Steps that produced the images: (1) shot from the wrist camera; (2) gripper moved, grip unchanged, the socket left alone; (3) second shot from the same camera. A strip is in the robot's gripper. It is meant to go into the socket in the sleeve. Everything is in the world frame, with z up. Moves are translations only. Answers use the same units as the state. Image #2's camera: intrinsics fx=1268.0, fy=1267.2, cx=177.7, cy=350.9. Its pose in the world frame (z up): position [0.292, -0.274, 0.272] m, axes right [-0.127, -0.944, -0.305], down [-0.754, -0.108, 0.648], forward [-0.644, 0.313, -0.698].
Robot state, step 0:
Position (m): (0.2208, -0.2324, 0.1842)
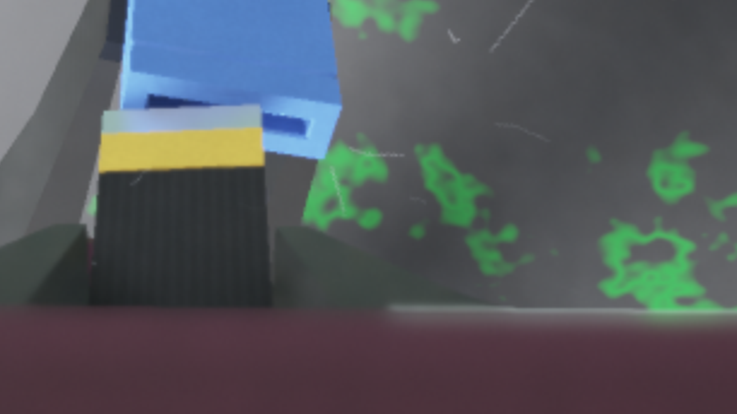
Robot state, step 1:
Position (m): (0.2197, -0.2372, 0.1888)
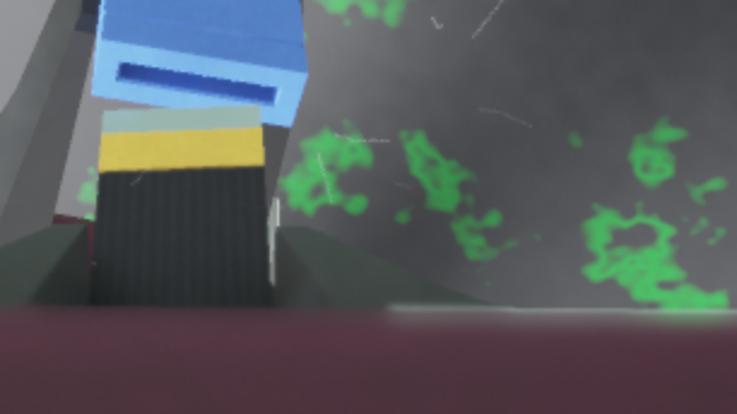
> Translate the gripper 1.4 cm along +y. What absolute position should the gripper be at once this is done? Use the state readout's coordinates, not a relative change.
(0.2197, -0.2232, 0.1888)
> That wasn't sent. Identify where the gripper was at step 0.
(0.2208, -0.2324, 0.1842)
